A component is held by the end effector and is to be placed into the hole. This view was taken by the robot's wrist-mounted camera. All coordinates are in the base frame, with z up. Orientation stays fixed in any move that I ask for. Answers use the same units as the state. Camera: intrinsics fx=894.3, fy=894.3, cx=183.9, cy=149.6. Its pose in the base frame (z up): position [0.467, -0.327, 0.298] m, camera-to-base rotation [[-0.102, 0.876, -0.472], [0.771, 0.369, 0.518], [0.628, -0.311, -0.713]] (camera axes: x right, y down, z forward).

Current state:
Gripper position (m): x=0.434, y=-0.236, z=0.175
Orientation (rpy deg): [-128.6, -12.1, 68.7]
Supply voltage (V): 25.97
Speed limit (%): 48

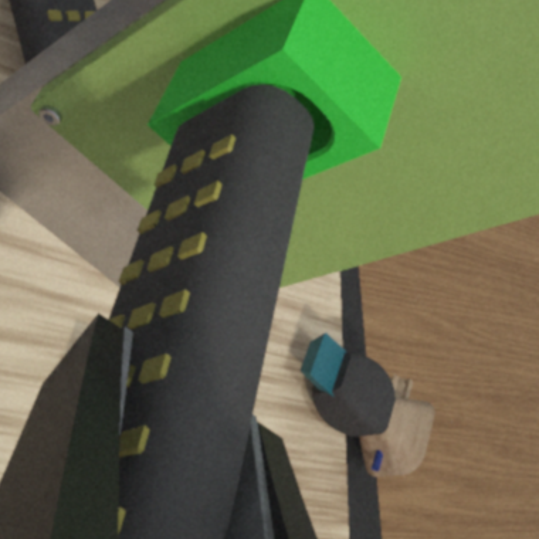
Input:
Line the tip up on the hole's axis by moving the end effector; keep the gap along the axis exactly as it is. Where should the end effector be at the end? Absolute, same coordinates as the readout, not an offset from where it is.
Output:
x=0.435, y=-0.233, z=0.175
